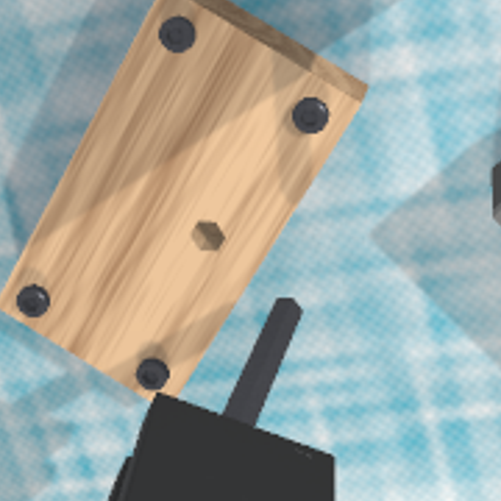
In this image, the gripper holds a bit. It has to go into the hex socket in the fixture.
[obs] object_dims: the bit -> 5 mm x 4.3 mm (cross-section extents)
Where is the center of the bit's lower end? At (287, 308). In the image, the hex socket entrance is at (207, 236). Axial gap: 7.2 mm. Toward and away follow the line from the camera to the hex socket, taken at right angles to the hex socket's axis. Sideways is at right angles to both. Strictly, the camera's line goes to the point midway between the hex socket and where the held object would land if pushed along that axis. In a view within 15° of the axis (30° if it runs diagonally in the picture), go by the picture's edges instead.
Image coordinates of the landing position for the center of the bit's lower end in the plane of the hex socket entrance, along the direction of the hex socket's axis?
(297, 283)
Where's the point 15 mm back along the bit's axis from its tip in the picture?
(255, 380)
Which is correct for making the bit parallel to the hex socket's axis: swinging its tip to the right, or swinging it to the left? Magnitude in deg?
1° left
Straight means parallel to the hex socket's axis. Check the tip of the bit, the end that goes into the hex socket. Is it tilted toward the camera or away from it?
Toward the camera
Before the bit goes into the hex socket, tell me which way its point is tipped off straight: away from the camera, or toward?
Toward
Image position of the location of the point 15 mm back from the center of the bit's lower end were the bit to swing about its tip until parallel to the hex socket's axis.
(262, 372)
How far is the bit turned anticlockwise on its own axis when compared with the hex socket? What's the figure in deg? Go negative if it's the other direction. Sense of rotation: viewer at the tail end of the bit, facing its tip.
5
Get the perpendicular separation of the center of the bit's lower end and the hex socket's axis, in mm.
16.0
